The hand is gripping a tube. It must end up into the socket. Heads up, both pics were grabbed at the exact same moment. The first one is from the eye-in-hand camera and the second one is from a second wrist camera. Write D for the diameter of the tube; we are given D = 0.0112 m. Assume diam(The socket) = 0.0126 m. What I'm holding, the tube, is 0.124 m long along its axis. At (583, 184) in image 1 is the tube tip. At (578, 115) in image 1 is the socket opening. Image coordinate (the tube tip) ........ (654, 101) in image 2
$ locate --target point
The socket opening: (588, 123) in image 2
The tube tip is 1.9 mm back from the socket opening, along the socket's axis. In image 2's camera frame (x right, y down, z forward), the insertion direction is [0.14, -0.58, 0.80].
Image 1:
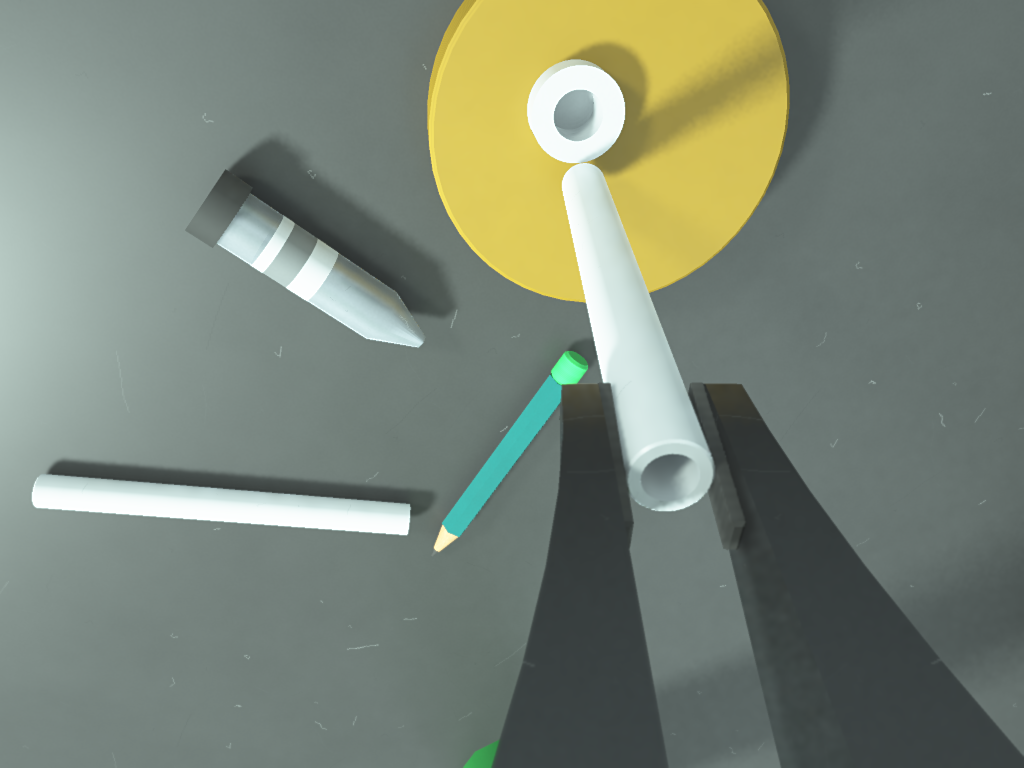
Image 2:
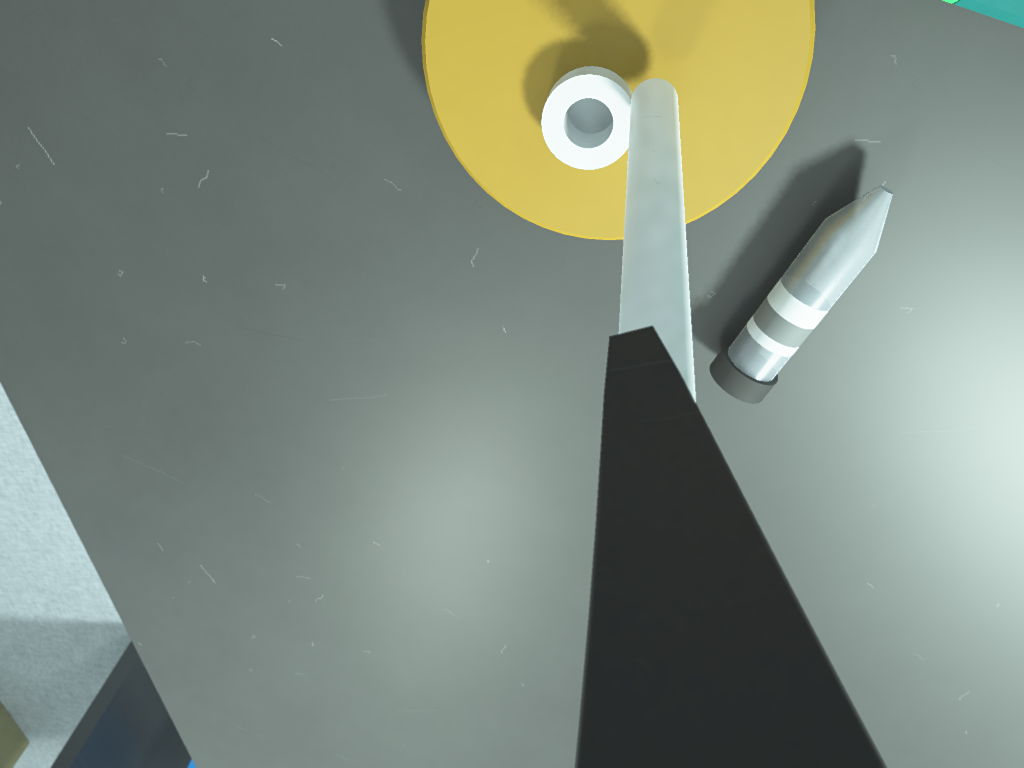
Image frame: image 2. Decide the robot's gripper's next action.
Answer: Swing the tube's tail end 5.9 degrees toward the viewer, pivoting on its tip. Shift the tube 15.4 mm to the left and 7.3 mm away from the viewer. Then push it straight in.
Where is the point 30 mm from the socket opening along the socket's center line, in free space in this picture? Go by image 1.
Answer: (603, 148)
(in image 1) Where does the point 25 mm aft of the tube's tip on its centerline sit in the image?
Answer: (593, 216)
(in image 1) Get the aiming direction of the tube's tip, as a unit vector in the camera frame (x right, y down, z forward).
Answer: [-0.01, -0.52, 0.86]
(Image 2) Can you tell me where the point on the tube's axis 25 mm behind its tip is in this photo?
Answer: (654, 146)
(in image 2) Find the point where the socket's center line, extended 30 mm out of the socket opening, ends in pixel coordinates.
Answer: (579, 166)
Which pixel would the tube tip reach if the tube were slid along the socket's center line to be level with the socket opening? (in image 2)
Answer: (654, 99)
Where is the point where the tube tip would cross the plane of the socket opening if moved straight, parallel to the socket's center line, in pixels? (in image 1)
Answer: (582, 182)
